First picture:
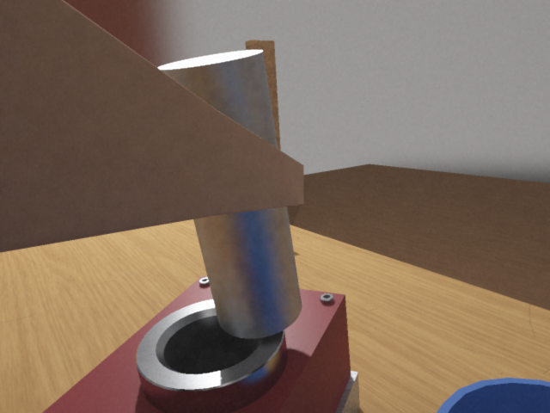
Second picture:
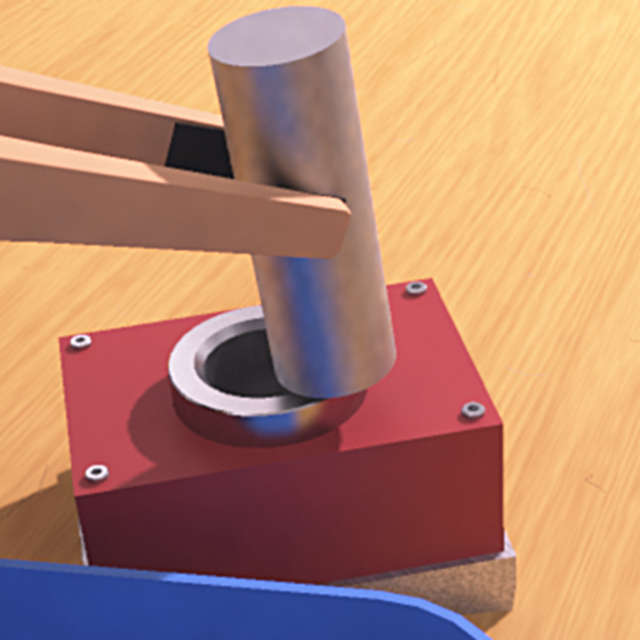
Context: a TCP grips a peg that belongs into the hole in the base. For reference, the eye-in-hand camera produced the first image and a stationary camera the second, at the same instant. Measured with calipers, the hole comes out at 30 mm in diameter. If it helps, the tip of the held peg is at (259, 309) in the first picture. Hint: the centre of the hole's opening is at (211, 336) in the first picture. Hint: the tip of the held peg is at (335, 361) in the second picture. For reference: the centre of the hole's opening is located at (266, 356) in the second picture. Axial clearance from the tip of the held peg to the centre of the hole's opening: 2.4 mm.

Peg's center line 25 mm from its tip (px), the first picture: (246, 243)
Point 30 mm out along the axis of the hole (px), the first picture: (194, 249)
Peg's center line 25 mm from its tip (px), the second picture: (318, 267)
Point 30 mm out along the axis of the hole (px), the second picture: (254, 243)
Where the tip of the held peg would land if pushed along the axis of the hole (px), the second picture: (336, 370)
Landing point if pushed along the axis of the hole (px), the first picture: (260, 316)

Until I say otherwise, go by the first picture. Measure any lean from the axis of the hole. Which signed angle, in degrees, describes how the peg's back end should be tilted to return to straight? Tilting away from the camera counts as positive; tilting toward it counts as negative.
+4°

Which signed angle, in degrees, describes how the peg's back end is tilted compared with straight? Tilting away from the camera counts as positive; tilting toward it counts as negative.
-4°

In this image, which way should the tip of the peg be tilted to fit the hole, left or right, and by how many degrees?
Left, 3 degrees

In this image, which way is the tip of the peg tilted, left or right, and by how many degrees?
Right, 3 degrees

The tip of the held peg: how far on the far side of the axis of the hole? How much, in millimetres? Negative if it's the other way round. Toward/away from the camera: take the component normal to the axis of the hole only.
6

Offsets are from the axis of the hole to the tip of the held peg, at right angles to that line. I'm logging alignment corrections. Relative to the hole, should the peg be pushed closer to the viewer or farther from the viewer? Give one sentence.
It should be pushed closer to the viewer.
